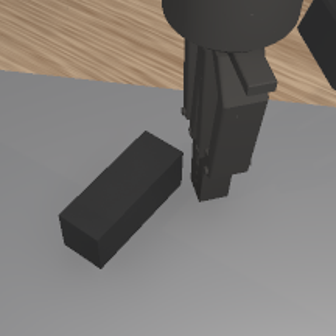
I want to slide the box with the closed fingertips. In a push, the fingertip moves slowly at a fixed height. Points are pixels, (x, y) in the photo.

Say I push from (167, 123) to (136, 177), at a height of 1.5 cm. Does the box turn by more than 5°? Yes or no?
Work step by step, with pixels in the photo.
In the photo, it goes mostly down.
The center of mass is at (123, 198).
The push's line passes through the center of mass.
Pushing down, through the center of mass, slides it with almost no turn.
Answer: No
